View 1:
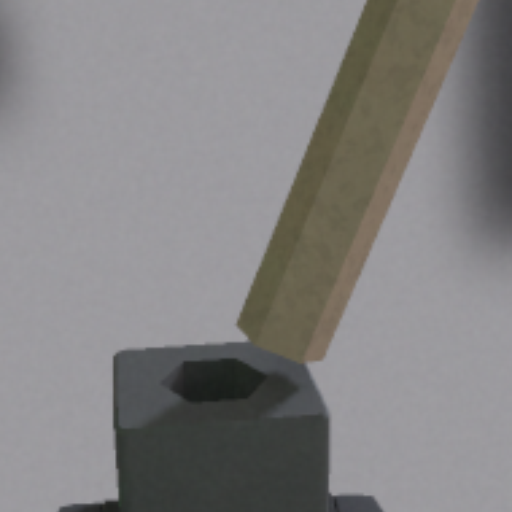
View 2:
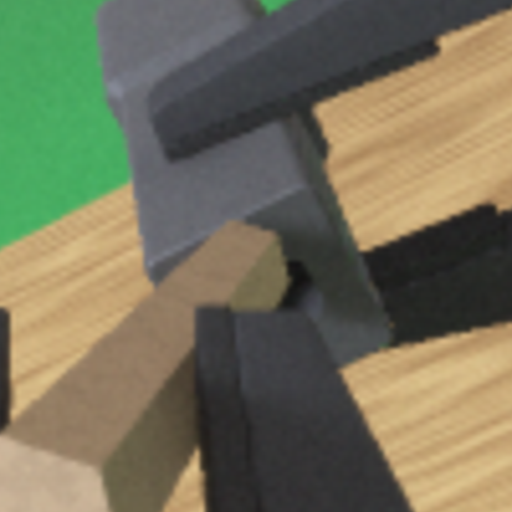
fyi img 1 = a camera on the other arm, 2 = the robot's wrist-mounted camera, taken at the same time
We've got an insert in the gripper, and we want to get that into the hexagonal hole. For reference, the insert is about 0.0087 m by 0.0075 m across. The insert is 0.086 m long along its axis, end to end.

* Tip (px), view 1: (279, 342)
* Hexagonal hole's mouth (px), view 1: (214, 379)
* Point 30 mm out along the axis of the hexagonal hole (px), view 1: (204, 42)
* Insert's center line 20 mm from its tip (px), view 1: (365, 137)
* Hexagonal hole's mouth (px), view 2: (271, 304)
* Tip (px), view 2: (241, 267)
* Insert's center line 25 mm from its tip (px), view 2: (207, 311)
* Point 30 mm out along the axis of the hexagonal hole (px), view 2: (327, 495)
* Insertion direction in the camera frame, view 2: [-0.06, -0.27, 0.96]
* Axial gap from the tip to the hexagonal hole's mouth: 3.1 mm
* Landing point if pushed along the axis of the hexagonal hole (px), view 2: (237, 252)
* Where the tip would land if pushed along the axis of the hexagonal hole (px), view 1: (279, 373)
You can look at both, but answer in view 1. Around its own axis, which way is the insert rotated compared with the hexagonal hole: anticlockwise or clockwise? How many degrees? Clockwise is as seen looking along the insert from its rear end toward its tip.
13 degrees clockwise
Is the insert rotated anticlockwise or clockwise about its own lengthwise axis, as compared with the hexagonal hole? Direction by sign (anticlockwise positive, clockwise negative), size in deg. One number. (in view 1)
-13
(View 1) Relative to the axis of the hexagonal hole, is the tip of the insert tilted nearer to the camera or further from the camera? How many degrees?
6 degrees nearer
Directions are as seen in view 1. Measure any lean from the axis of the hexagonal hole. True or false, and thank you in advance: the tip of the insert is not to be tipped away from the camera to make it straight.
False
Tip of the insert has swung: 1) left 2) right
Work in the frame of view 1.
1
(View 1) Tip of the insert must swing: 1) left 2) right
2
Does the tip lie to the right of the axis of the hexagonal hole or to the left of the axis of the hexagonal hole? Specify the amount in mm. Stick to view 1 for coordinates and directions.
6.0 mm right
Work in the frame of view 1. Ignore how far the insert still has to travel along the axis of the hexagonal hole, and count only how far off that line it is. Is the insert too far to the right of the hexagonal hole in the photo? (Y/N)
Y
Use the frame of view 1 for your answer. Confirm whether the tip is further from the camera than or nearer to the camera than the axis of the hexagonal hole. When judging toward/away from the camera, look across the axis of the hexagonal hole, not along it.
Further
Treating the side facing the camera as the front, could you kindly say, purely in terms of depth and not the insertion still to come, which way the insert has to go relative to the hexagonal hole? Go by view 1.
Toward the front
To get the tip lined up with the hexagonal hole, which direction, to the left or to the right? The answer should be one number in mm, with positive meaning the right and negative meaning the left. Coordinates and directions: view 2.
1.6
